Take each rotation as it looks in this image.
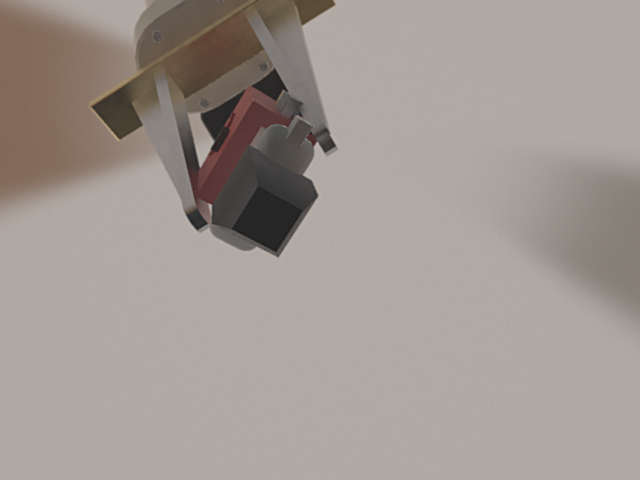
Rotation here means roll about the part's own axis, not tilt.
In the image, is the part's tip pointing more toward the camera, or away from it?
Toward
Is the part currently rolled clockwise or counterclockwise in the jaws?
Counterclockwise
